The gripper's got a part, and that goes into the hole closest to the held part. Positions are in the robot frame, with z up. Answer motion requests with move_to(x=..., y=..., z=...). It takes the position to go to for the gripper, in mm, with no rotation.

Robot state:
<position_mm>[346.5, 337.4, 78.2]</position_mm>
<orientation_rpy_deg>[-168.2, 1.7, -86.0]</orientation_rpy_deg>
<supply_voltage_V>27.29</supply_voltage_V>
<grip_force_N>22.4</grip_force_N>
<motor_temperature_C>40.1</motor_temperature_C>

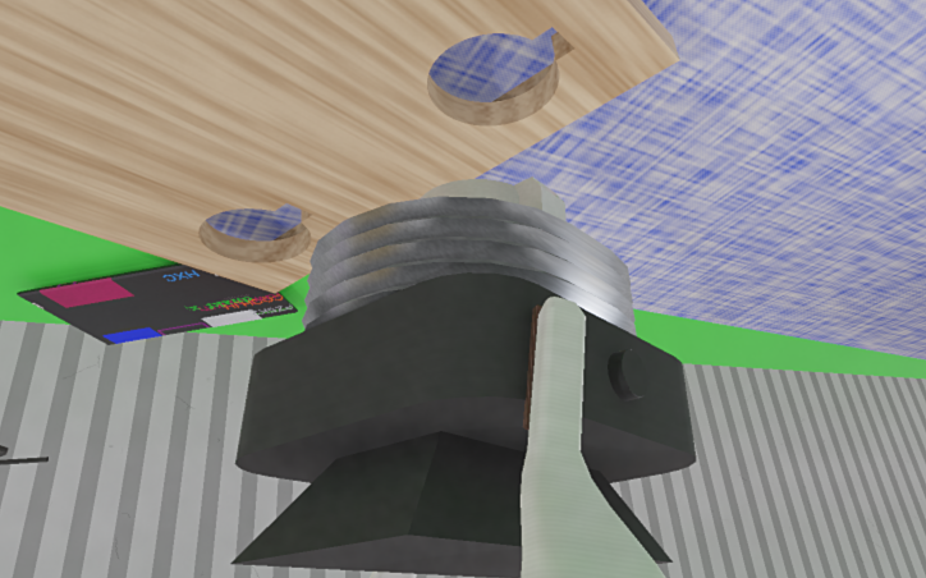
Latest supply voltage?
27.29 V

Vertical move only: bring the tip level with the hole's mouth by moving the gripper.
move_to(x=346.5, y=337.4, z=48.5)

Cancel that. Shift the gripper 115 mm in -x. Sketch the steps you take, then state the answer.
Now at [346.5, 337.4, 78.2]
Move by [-115.0, 0.0, 0.0]
x: 346.5 - 115.0 = 231.5
y: 337.4 + 0.0 = 337.4
z: 78.2 + 0.0 = 78.2
So: move_to(x=231.5, y=337.4, z=78.2)
